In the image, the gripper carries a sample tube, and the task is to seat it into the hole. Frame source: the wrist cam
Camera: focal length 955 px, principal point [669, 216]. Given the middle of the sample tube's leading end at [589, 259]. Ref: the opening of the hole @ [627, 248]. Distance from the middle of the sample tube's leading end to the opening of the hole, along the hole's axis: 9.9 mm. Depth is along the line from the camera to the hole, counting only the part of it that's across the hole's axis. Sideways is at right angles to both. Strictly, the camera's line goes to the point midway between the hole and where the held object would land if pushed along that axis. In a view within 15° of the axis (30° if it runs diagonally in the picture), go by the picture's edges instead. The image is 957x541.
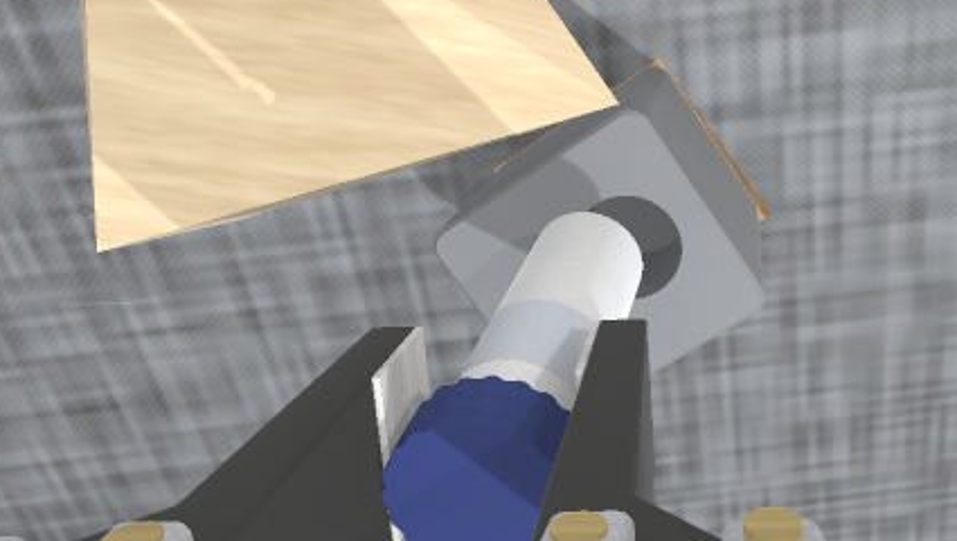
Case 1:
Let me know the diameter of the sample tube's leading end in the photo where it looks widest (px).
98
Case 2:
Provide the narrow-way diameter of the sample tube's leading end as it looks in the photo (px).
84
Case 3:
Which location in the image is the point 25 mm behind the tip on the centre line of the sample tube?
[556, 333]
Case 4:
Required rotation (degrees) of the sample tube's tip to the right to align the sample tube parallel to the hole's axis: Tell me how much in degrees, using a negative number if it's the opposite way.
-1
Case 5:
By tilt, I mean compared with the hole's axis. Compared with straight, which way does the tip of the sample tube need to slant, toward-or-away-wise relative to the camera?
Away from the camera
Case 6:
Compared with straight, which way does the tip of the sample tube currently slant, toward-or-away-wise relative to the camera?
Toward the camera
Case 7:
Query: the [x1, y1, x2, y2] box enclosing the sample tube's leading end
[541, 214, 637, 301]
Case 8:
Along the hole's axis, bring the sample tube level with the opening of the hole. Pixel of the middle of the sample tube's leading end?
[597, 241]
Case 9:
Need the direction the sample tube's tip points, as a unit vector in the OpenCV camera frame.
[0.13, -0.43, 0.89]
